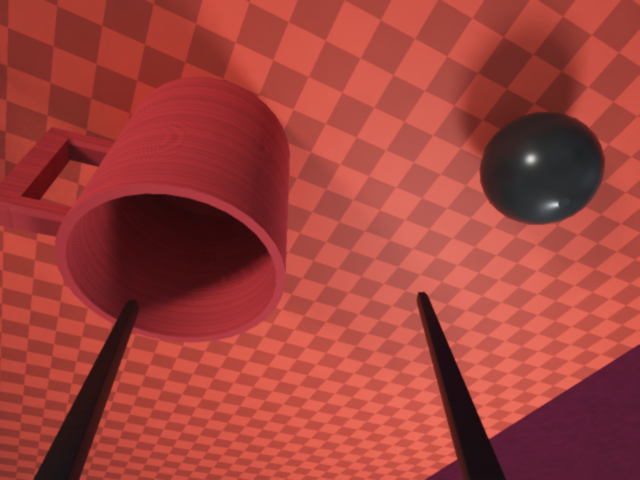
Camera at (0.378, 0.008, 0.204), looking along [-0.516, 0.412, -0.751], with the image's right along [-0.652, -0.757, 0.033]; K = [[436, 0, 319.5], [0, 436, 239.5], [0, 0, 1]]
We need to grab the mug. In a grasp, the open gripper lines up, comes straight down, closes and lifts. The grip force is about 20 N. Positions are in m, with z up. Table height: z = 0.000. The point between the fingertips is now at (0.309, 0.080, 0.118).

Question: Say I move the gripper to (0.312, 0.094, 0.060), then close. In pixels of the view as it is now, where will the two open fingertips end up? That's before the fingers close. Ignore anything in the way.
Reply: (151, 205) and (356, 201)

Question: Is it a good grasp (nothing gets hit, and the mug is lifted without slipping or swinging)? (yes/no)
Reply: yes
